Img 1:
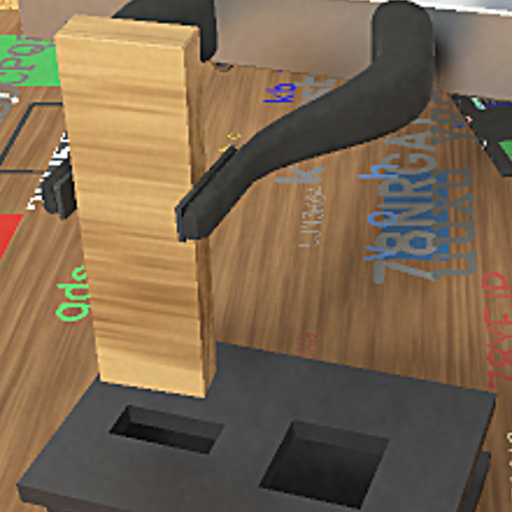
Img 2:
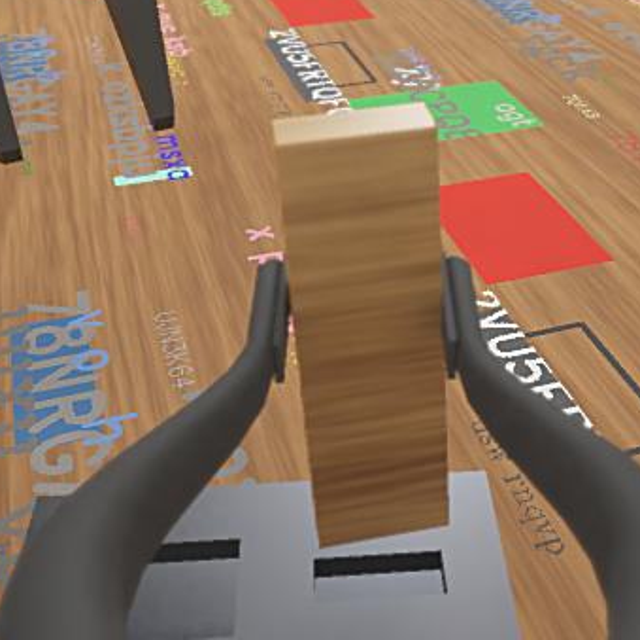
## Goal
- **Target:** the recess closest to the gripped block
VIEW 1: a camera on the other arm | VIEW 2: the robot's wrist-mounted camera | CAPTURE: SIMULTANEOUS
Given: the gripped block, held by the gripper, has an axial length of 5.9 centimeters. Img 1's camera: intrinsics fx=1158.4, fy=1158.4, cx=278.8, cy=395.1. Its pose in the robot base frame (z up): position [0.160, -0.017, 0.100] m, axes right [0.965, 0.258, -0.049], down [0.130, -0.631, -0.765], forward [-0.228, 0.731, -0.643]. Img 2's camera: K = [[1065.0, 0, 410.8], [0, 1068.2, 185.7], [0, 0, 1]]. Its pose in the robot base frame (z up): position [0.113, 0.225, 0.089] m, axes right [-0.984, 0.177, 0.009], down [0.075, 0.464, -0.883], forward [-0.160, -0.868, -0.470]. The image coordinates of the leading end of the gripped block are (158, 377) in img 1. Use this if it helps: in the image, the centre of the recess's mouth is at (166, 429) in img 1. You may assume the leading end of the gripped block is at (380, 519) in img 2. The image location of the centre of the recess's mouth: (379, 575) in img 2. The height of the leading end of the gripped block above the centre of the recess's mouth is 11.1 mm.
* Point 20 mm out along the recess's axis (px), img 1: (152, 335)

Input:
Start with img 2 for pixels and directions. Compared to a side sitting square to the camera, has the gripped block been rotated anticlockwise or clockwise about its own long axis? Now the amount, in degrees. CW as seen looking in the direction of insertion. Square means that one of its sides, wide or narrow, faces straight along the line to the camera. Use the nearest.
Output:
Anticlockwise, 7 degrees
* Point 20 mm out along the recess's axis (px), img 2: (378, 467)
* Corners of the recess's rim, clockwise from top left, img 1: (127, 404), (225, 424), (207, 454), (107, 433)

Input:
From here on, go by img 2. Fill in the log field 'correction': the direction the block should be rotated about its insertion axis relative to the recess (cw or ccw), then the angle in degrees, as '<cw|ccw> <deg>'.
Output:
cw 6

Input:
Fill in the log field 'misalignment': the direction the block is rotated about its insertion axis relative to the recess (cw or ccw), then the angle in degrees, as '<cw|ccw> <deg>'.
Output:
ccw 6

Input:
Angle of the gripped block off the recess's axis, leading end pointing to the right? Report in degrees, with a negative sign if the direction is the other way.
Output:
3

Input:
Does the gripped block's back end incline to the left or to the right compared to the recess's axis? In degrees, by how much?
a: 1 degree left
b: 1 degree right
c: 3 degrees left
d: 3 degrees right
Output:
c
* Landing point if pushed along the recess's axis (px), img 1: (166, 427)
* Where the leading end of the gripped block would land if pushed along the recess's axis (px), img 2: (381, 577)
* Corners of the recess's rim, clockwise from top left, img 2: (313, 558), (441, 550), (447, 593), (314, 602)

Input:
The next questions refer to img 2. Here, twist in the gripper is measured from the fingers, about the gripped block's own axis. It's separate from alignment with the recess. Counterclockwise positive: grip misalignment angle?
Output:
+9°

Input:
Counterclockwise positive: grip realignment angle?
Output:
-9°

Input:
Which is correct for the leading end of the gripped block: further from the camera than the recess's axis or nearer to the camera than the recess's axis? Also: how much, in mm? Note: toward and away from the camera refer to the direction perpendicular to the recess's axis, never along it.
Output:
0 mm
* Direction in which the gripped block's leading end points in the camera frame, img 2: [0.04, 0.88, 0.48]

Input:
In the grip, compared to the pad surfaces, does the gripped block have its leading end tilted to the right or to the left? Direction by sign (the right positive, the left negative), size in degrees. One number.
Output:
3
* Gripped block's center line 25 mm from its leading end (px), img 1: (147, 249)
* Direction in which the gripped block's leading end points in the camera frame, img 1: [0.00, 0.76, 0.65]
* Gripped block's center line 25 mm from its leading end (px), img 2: (370, 372)

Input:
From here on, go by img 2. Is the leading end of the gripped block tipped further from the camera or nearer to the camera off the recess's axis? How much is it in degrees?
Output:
0 degrees

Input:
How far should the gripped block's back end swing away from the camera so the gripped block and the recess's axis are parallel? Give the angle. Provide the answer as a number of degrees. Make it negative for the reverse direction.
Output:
0

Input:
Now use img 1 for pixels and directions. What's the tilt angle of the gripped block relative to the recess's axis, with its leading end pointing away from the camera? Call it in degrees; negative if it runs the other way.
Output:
1
